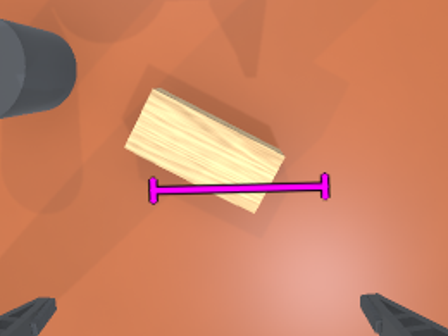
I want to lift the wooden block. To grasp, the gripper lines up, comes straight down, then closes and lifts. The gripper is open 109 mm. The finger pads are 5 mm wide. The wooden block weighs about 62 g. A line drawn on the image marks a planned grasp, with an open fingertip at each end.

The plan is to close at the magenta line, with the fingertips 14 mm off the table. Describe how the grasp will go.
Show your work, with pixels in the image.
Open fingertips: (153, 190) and (325, 186)
Way in: clear.
The fingers overlap it by 16 mm from their tips.
They meet a corner or a slope.
That's too steep for friction to hold.
Answer: It slips out as the fingers close.
